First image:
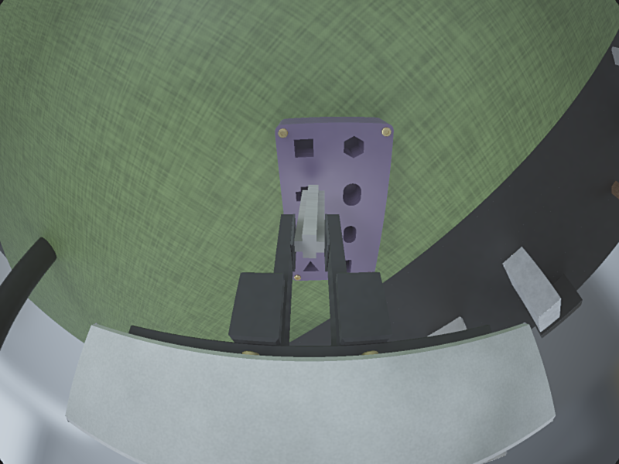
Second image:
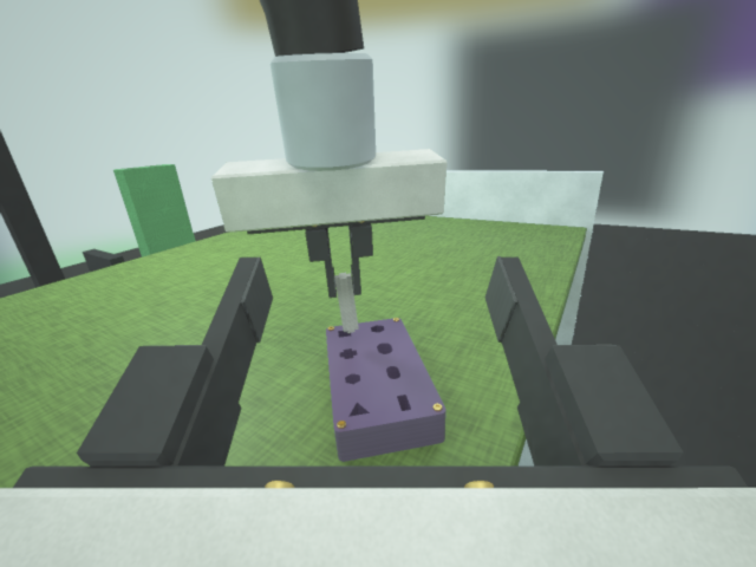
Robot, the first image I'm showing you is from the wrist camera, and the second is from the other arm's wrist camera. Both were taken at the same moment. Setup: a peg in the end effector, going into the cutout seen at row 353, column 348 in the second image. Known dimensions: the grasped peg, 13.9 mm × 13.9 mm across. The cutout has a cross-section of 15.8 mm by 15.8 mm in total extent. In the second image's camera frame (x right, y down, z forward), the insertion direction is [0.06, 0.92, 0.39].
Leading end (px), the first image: (313, 194)
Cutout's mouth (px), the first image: (306, 196)
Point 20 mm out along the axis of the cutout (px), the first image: (306, 210)
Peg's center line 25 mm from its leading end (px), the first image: (311, 215)
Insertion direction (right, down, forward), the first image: [0.00, -0.59, 0.81]
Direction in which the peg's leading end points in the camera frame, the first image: [0.05, -0.59, 0.81]
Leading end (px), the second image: (350, 328)
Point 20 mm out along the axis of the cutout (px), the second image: (346, 334)
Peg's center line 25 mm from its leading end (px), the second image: (347, 304)
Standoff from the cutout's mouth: 19.2 mm
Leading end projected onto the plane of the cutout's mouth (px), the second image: (352, 346)
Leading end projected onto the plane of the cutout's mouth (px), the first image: (313, 182)
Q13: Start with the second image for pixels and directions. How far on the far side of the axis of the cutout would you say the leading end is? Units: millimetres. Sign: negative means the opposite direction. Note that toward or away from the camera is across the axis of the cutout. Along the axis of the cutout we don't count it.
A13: 11.1
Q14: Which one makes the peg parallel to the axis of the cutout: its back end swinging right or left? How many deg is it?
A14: 2.7 deg right
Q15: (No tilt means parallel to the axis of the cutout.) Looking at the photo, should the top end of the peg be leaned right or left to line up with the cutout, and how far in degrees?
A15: Right, 2.7°
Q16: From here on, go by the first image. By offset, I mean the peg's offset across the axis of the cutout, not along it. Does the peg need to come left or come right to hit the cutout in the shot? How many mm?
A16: Left, 4.6 mm
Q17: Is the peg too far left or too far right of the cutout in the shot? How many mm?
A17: Right, 4.6 mm
